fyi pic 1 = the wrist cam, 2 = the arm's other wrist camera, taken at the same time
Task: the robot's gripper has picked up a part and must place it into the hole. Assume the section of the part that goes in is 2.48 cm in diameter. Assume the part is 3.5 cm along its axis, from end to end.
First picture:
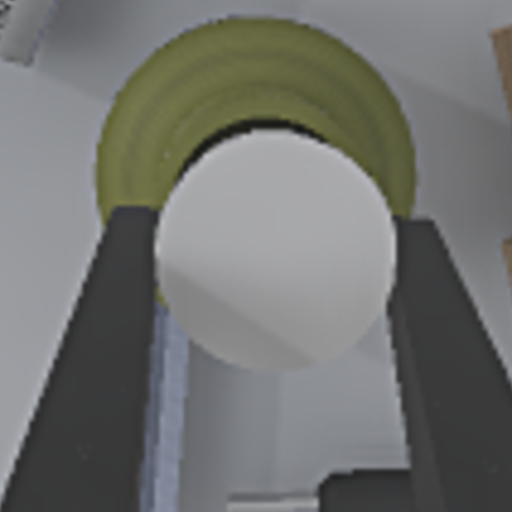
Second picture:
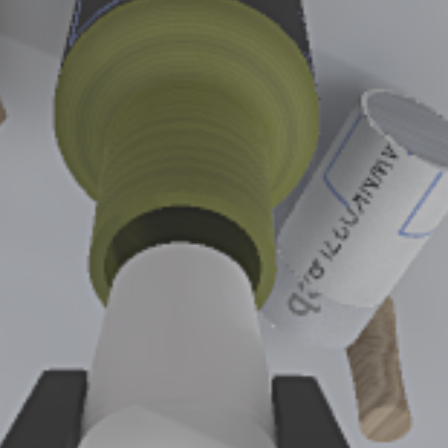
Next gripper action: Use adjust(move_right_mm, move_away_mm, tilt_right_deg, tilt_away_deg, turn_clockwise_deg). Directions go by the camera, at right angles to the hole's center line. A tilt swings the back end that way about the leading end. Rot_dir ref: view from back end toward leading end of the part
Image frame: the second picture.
adjust(0.0, 0.1, 0, 0, 0)
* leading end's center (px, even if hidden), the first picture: [266, 217]
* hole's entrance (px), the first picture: [264, 210]
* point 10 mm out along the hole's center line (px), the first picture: [267, 219]
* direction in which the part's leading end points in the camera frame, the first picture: [0.00, -0.12, 0.99]
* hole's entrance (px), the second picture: [182, 270]
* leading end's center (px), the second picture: [181, 299]
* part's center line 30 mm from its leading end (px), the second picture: [178, 443]
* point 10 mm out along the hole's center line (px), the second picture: [181, 310]
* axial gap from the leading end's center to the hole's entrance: 8 mm
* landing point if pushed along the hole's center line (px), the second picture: [182, 270]
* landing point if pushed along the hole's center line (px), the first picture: [264, 210]
